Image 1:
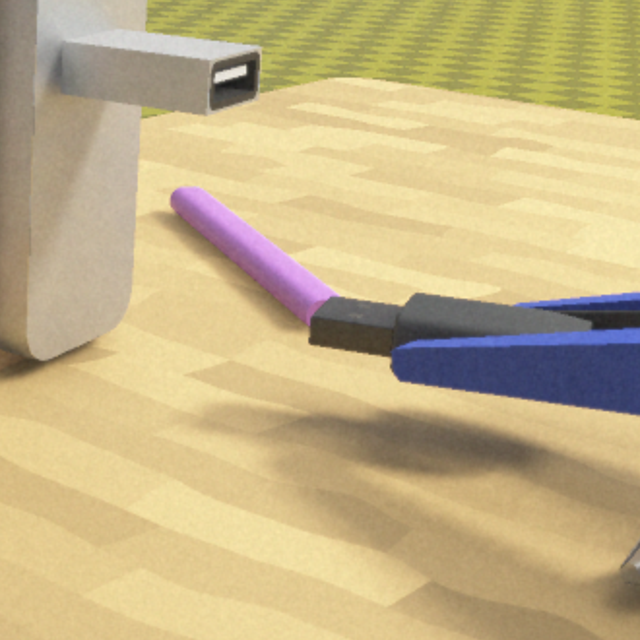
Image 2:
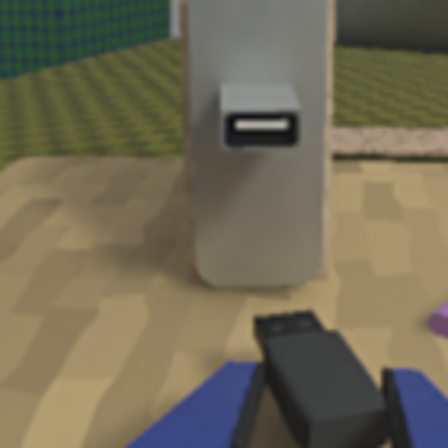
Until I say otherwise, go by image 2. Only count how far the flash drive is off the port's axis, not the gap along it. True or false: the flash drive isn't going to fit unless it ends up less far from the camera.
True
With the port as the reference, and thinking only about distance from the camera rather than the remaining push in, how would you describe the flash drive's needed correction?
Closer to the camera
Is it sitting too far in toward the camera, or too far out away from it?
Too far out away from it
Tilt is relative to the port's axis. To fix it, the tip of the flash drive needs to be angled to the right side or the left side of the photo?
It needs to be angled to the right side.
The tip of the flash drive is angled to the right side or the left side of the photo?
It is angled to the left side.
